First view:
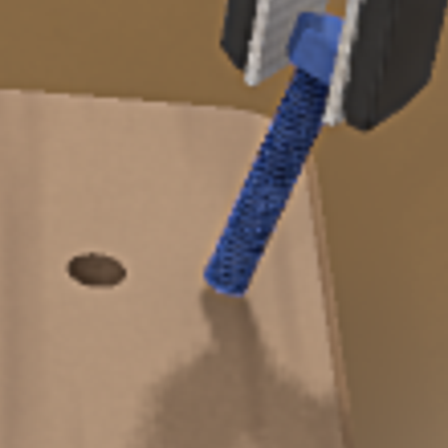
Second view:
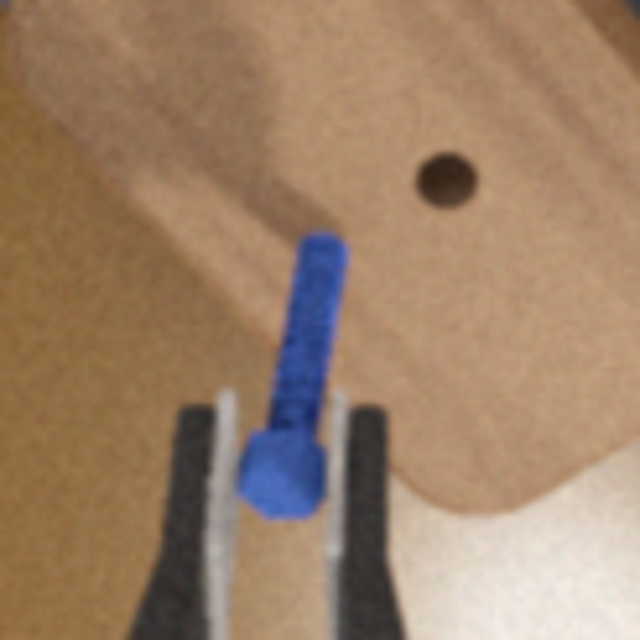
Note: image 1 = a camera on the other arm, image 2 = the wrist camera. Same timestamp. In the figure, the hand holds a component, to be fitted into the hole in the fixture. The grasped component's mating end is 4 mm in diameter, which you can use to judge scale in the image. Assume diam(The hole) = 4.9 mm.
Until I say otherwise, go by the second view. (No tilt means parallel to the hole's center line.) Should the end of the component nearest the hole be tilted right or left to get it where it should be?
left
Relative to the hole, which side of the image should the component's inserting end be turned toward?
Left
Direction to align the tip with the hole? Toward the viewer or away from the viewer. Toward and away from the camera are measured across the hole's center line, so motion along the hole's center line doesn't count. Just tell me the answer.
toward
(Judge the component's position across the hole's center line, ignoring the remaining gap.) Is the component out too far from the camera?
Yes
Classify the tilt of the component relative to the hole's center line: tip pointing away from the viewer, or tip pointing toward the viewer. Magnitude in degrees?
toward, 16°
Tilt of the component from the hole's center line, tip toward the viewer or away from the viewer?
toward
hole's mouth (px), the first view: [96, 270]
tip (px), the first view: [224, 283]
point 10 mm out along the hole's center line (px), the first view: [109, 168]
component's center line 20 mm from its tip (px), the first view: [320, 71]
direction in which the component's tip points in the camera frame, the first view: [-0.37, 0.77, 0.51]
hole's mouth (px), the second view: [446, 181]
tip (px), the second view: [324, 249]
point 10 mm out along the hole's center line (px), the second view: [451, 248]
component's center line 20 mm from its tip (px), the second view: [288, 453]
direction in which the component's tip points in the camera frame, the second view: [0.11, -0.73, 0.67]
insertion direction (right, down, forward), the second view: [-0.01, -0.52, 0.85]
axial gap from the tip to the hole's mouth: 1 mm
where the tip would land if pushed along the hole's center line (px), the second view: [324, 243]
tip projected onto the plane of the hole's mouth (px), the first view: [222, 292]
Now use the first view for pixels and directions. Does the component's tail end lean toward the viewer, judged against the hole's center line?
no
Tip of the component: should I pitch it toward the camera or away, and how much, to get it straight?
Away, 10°
